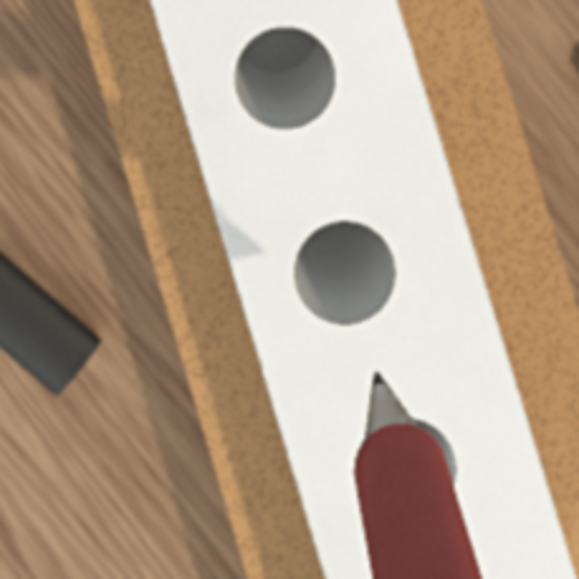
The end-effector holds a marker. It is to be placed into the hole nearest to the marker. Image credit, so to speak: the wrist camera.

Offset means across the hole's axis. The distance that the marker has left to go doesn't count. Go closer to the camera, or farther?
Closer.

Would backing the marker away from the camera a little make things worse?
Yes

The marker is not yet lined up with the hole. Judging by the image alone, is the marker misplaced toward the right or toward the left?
Toward the right
